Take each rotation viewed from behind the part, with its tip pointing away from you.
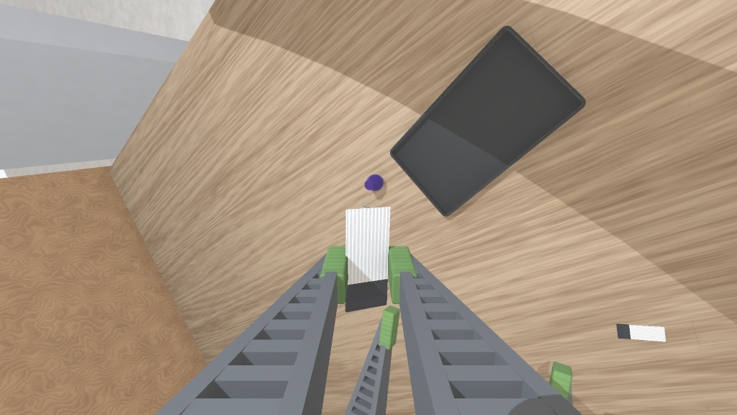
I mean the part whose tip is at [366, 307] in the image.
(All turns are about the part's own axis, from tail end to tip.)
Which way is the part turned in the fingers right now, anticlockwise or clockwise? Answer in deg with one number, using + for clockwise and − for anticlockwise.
-21

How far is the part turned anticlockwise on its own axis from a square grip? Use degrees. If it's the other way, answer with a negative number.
21
